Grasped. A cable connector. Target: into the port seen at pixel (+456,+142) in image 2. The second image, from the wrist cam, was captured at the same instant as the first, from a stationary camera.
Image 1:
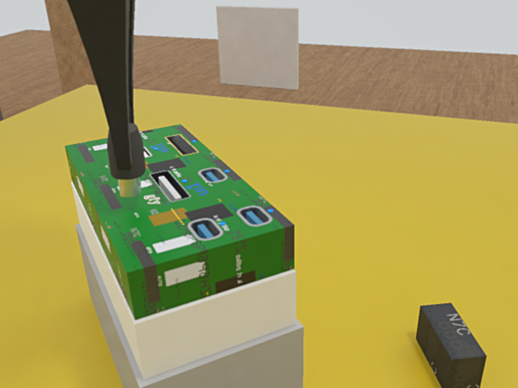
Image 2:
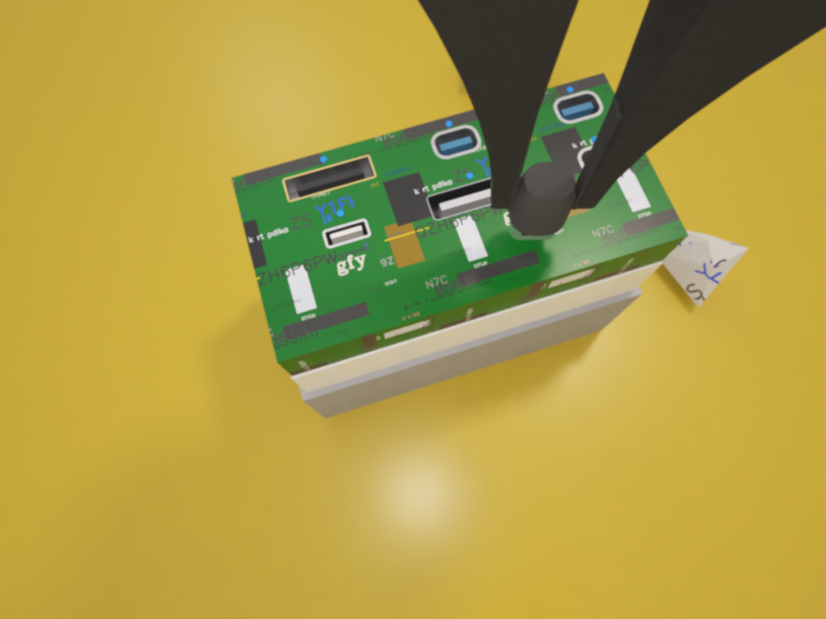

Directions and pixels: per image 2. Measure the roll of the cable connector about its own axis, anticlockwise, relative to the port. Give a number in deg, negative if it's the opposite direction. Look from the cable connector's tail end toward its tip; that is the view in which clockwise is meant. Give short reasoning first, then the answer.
Across its tip, its midline runs from x=509, y=228 to x=554, y=228
Matched to the port, that would run from x=511, y=234 to x=553, y=221
So it's rolled about 18° clockwise
=> -18
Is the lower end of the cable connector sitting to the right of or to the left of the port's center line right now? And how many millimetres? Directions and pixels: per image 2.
Right, 27.6 mm
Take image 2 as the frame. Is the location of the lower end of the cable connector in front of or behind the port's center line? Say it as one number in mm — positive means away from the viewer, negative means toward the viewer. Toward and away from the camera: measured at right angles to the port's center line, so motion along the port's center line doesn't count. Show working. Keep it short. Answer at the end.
Image 2: tip at x=532, y=228, port at x=456, y=142
Image 1: tip at x=130, y=190, port at x=212, y=175
Let g be the gap along the axis, d the offset away from image 2's camera, and s the offset to the right in image 2
s ≈ 27.6 mm
In image 2 it looks -21.6 mm out along the axis: 0.56 g + 0.82 d - 0.11 s = -21.6
In image 1 it looks -3.6 mm out along the axis: 0.91 g - 0.08 d - 0.41 s = -3.6
Solving: g = 6.1 mm, d = -26.8 mm
=> -26.8
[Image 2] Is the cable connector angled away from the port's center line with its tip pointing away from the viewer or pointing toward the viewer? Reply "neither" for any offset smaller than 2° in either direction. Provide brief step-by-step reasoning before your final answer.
If it were straight, the cable connector would be seen about 28° from end-on
It's seen about 29° from end-on
Its tail end leans 29 - 28 = 1° away from the viewer, so its tip points toward the viewer
=> neither
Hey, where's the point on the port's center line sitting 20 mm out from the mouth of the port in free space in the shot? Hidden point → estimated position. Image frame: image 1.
x=209, y=131
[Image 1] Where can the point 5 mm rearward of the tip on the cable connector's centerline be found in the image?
x=129, y=178
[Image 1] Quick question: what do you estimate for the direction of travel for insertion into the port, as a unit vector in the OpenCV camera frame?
[0.03, 0.89, 0.46]
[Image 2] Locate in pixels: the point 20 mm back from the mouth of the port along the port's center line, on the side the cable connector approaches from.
x=460, y=100
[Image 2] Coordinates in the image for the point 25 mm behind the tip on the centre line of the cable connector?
x=549, y=180
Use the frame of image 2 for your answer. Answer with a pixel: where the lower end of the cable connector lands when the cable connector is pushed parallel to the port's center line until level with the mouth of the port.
x=528, y=237
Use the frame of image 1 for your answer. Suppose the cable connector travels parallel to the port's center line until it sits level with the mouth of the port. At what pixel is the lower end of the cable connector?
x=133, y=204
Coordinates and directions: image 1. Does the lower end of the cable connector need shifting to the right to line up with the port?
Yes
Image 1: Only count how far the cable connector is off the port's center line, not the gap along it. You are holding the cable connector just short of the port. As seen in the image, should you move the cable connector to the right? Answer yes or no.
Yes
